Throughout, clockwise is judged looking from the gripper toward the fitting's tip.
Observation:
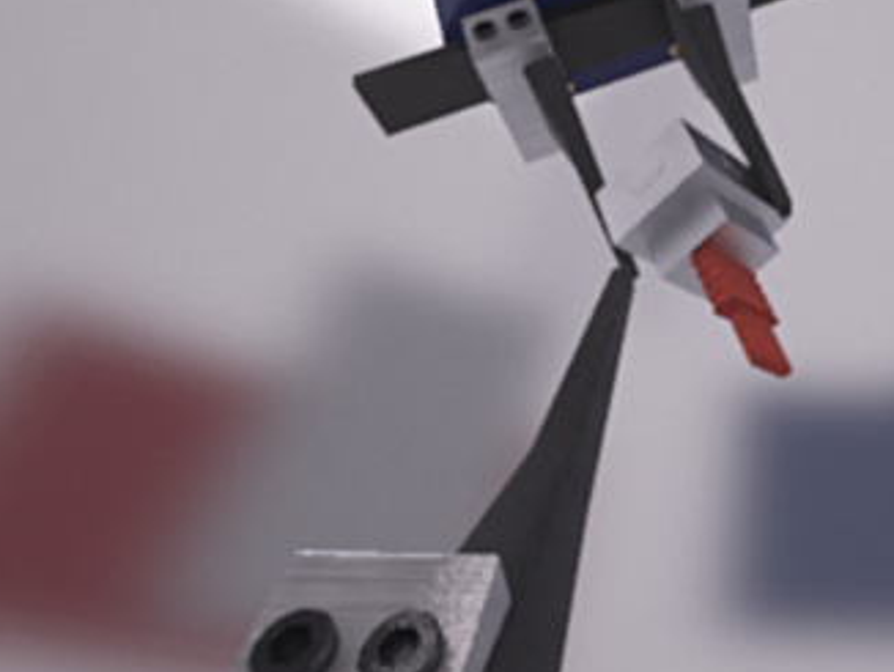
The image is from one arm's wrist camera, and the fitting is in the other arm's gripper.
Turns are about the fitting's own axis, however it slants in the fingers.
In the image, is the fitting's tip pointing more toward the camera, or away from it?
toward

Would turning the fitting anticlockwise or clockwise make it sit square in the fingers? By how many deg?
anticlockwise, 30.1 degrees

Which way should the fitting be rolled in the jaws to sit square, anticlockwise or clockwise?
anticlockwise
